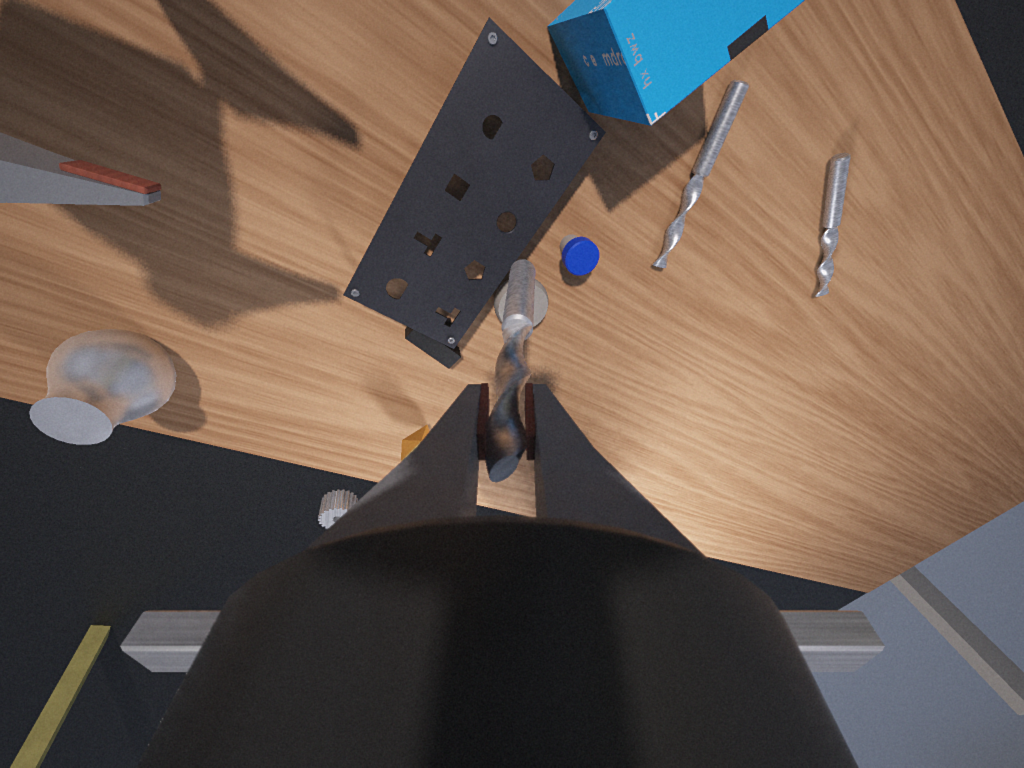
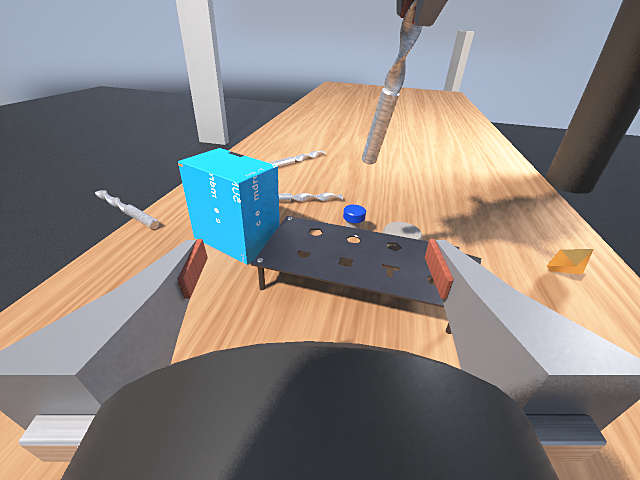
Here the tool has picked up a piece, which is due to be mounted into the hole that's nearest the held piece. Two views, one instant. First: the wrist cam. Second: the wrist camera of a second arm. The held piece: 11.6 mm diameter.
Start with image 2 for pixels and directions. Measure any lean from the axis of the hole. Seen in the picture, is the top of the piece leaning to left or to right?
right

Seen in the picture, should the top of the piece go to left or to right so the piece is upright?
left

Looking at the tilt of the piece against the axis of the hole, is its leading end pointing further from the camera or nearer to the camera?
Further

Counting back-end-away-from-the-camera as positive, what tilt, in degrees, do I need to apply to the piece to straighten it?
12 degrees

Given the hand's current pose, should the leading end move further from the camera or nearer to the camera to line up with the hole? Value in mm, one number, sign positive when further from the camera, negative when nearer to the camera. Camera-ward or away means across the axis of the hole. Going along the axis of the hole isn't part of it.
6.2

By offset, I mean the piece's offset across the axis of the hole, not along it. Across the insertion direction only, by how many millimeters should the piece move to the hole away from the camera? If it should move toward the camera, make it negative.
+6.2 mm

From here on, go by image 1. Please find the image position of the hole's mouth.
[506, 222]

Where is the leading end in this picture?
[522, 270]

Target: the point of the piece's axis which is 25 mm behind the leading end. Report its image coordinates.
[520, 295]

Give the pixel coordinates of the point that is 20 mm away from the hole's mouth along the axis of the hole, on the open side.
[513, 232]

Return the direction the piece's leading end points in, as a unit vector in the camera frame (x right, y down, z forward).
[0.06, -0.62, 0.78]

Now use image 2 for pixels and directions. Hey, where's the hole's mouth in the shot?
[353, 238]

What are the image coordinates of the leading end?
[368, 160]

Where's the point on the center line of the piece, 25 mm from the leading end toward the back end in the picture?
[378, 130]

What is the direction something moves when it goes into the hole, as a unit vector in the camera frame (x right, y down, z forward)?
[-0.04, 0.83, 0.56]

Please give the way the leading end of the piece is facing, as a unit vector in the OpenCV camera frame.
[-0.16, 0.66, 0.73]

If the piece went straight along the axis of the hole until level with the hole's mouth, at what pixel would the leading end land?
[357, 243]

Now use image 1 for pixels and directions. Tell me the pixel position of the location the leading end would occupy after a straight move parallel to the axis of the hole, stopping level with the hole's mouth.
[495, 223]

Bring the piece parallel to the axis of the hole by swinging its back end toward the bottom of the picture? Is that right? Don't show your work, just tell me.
No

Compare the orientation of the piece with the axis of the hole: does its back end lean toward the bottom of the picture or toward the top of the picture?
Down
